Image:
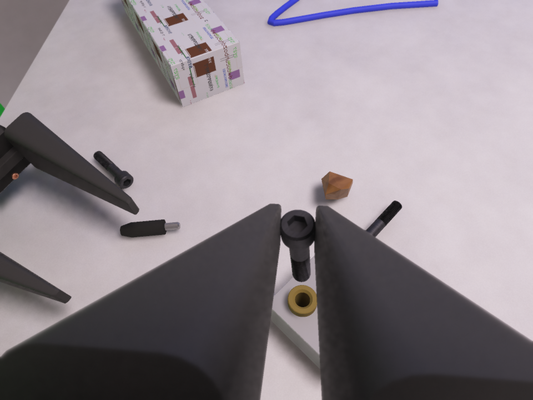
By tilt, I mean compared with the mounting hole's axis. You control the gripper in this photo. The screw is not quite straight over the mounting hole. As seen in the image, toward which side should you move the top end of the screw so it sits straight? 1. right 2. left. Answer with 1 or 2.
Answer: 1

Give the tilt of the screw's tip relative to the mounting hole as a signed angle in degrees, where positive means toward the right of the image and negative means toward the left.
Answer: +3°

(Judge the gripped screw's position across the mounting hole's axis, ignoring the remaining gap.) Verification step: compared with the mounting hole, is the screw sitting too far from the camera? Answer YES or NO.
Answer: NO

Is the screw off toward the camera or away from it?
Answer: toward

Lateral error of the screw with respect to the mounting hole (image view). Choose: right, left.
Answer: Left

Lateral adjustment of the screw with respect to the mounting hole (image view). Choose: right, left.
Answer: Right

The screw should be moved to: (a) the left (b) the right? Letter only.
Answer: b
